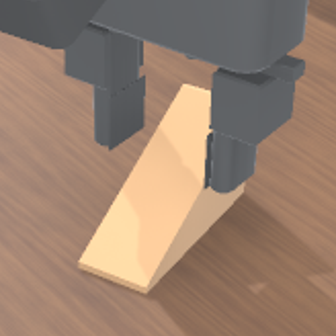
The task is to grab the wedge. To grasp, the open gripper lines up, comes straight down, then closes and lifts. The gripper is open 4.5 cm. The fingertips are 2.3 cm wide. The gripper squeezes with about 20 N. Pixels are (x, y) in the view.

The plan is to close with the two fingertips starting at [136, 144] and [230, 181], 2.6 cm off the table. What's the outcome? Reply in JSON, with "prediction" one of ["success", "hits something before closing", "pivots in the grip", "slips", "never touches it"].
{"prediction": "success"}
